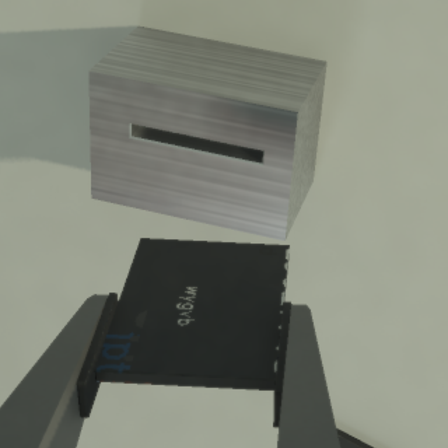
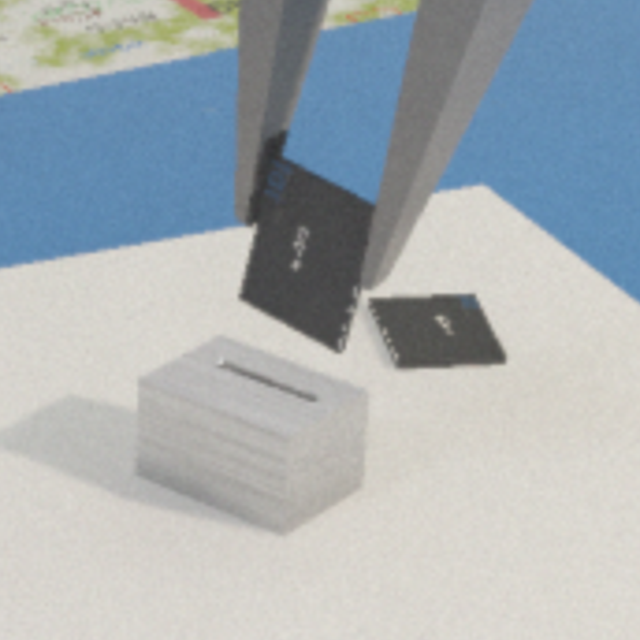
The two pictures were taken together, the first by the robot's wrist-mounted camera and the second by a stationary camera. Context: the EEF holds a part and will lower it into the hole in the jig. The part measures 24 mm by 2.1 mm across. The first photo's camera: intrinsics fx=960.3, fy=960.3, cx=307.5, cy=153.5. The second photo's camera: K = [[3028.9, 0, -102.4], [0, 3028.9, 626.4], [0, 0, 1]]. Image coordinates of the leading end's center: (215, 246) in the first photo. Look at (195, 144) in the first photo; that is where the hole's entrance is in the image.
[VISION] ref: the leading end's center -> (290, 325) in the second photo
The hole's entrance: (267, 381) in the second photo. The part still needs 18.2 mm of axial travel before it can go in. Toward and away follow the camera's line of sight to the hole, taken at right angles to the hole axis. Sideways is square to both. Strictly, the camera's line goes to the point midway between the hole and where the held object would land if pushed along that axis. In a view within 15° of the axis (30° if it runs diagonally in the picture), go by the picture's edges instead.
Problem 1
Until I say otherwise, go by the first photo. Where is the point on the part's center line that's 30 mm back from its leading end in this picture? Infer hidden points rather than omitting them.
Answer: (187, 371)

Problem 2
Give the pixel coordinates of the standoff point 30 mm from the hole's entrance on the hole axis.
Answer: (128, 236)

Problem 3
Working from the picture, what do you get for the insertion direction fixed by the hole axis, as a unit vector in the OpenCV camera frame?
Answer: [0.24, -0.47, 0.85]

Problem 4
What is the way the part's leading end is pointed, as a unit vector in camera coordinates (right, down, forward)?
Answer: [0.04, -0.47, 0.88]

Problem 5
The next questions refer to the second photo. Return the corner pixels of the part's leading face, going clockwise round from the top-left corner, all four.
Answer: (237, 299), (243, 296), (344, 351), (338, 355)

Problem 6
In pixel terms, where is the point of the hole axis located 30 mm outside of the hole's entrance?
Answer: (274, 243)

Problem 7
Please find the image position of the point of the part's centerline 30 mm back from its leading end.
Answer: (326, 191)

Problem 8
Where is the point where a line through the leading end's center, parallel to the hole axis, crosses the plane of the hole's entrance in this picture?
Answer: (286, 409)

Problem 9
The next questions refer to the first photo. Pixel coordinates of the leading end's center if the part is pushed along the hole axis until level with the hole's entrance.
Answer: (248, 190)

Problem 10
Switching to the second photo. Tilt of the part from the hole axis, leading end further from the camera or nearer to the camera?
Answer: further

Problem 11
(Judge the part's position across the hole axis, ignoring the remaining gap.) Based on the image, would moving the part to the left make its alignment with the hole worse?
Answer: No

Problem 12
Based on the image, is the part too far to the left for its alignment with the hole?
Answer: No

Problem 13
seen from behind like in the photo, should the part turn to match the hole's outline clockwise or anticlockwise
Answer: clockwise

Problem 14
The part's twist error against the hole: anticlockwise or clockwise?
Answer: The twist error is anticlockwise.

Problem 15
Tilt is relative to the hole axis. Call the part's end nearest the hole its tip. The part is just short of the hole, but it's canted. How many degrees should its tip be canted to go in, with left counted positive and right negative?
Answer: -10°

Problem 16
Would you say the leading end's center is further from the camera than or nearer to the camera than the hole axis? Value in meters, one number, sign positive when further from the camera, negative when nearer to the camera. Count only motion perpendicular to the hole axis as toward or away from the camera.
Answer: -0.0116

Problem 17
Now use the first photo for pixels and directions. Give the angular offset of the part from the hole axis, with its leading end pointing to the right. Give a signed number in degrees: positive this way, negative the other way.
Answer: -10

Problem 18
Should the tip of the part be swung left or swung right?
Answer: It should be swung right.

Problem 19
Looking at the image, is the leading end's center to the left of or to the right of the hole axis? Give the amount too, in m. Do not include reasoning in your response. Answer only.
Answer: right, 0.0121 m

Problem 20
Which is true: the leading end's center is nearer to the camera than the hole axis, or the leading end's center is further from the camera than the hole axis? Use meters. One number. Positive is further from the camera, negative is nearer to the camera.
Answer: 0.0021

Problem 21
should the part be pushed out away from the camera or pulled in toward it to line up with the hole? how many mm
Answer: pulled in toward the camera, 2.1 mm
